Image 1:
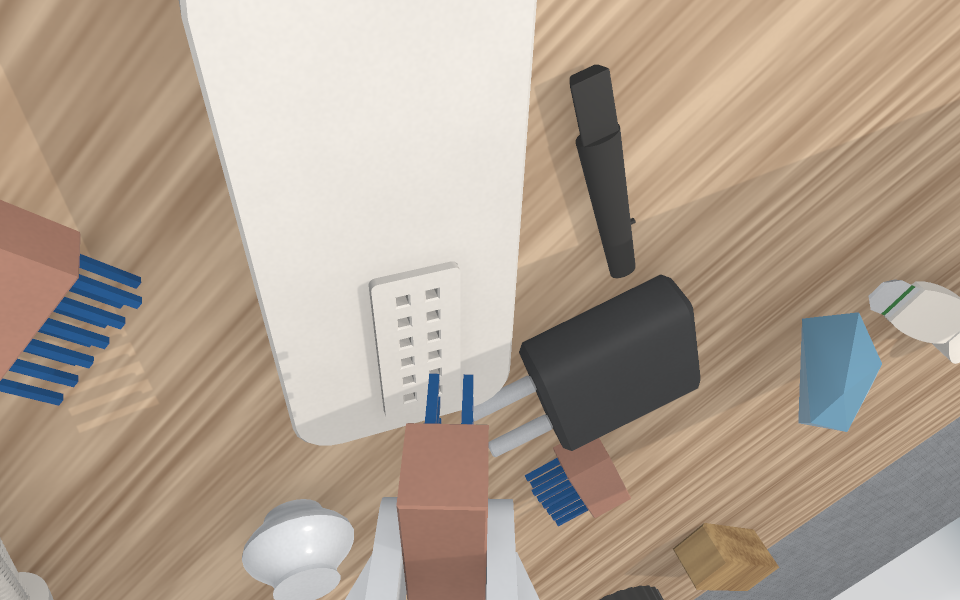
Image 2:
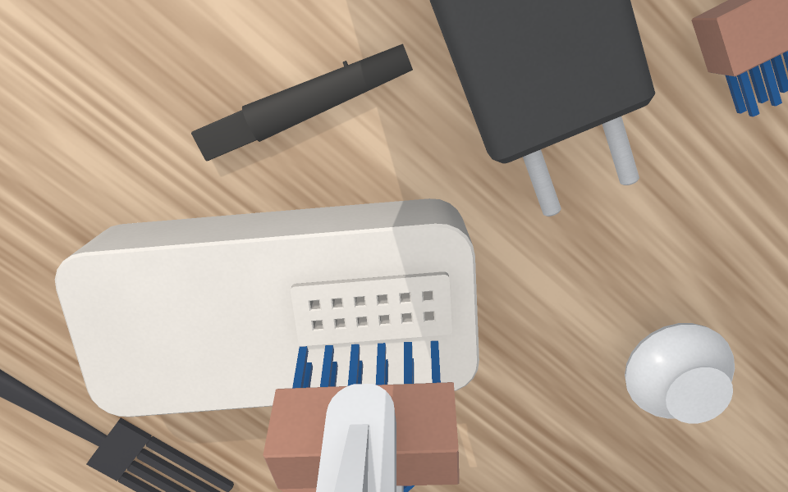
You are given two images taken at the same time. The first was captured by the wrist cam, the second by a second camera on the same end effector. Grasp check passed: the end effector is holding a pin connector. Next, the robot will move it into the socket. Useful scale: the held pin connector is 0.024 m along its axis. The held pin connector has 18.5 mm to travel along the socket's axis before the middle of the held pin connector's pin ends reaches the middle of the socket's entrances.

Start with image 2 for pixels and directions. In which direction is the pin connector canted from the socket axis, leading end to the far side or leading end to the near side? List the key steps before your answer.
If it were straight, the pin connector would be seen about 31° from end-on
It's seen about 52° from end-on
Its tail end leans 52 - 31 = 21° to the far side, so its leading end points to the near side
Final answer: near side

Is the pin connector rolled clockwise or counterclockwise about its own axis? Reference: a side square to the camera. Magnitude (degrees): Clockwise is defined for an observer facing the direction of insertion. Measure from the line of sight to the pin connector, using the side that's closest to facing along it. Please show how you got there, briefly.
Across its leading end, its midline runs from x=302, y=357 to x=439, y=351
Square to the camera, that would run from x=301, y=350 to x=438, y=357
So it's rolled about 8° counterclockwise
Final answer: 8° counterclockwise

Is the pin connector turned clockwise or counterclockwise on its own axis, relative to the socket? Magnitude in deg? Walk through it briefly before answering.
Across its leading end, its midline runs from x=302, y=357 to x=439, y=351
Matched to the socket, that would run from x=302, y=357 to x=439, y=351
So it's rolled about 0°
Final answer: 0°

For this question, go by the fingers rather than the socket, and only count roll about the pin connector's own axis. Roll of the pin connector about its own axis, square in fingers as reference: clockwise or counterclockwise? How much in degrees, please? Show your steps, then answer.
Across its leading end, its midline runs from x=302, y=357 to x=439, y=351
Square in the fingers, that would run from x=302, y=357 to x=439, y=351
So it's rolled about 0°
Final answer: 0°

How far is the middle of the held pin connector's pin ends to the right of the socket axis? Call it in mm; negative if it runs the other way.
0.0
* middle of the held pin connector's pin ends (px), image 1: x=452, y=431
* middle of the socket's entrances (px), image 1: x=420, y=349
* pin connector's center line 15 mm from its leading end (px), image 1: x=448, y=513
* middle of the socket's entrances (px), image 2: x=372, y=311
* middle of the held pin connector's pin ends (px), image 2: x=370, y=354
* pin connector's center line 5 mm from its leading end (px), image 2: x=369, y=375
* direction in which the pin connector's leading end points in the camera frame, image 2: [0.01, -0.66, 0.75]
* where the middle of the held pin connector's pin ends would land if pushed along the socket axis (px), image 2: x=372, y=311
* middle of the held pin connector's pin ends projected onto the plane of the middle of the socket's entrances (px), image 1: x=419, y=349
